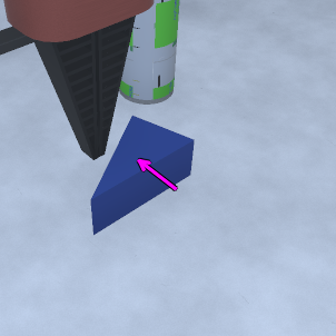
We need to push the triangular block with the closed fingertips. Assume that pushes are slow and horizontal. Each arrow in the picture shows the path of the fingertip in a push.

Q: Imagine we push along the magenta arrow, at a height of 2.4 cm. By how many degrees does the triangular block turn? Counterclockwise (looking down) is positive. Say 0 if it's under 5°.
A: 0
